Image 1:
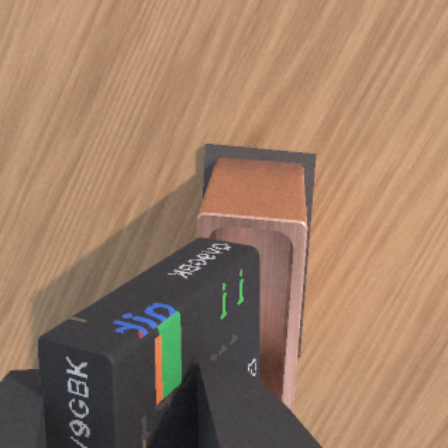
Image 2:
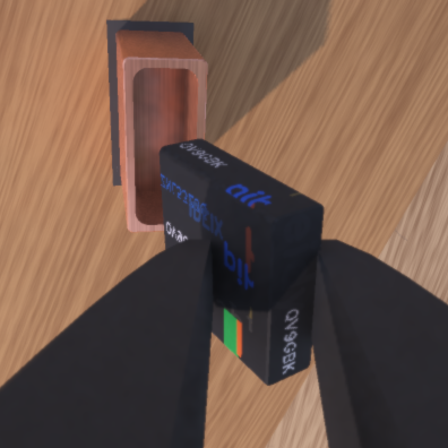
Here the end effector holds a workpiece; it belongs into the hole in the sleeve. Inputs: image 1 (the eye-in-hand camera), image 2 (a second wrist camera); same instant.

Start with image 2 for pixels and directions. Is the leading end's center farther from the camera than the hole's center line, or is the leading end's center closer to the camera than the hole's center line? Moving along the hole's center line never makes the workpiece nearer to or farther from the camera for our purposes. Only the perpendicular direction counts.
Farther

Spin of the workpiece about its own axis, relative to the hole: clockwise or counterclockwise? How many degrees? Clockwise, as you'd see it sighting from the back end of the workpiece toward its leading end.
4° counterclockwise

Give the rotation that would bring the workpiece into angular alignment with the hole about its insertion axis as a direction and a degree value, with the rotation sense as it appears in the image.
clockwise 4 deg

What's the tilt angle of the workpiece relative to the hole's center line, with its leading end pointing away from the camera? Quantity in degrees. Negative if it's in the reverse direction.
-7

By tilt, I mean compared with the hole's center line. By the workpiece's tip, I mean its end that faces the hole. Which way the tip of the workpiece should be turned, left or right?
It should be turned to the right.

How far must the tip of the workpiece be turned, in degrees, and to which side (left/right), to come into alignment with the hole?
21 degrees, right
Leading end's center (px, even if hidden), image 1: (228, 350)
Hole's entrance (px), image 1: (244, 331)
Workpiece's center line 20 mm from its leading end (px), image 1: (172, 402)
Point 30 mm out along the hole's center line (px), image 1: (235, 410)
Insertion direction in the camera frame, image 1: [0.19, -0.21, 0.96]
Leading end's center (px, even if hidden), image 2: (184, 218)
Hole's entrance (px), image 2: (165, 151)
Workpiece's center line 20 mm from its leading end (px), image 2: (228, 251)
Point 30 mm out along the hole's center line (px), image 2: (179, 192)
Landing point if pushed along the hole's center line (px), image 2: (172, 181)
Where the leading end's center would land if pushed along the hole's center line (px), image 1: (236, 290)
